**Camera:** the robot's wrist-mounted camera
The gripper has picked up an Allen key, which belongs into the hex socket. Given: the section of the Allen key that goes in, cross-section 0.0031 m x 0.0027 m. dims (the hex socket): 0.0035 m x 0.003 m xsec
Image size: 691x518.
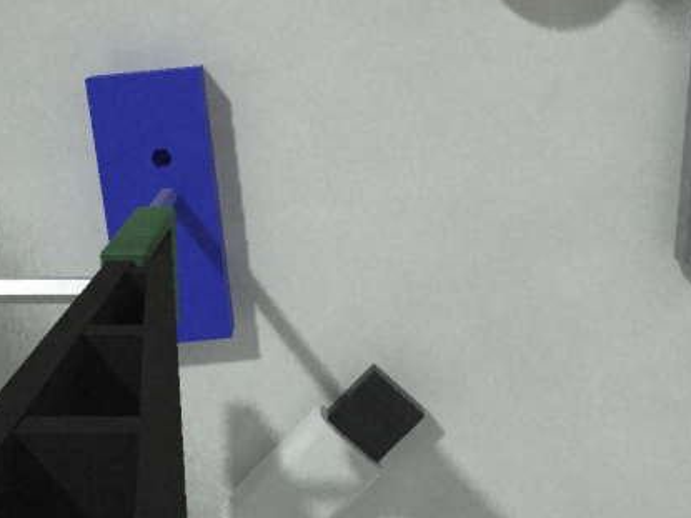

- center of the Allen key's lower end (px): (168, 196)
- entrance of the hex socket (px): (161, 158)
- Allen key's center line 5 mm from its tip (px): (163, 202)
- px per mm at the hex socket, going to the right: 6.3
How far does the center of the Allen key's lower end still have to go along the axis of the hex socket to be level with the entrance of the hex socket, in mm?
Can't tell exactly from nearly end-on: about 0 to 7 mm. A side view would help.
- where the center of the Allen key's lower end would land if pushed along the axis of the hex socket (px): (169, 194)
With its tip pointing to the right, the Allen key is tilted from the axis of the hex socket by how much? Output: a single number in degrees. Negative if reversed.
0
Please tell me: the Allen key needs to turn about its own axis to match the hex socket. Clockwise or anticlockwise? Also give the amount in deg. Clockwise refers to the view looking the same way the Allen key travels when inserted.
anticlockwise, 6 deg
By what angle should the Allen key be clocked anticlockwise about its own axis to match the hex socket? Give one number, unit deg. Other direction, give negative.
6
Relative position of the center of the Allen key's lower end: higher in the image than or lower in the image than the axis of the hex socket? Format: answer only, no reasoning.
lower
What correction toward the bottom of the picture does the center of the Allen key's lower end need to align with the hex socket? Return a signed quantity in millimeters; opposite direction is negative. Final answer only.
-5.8
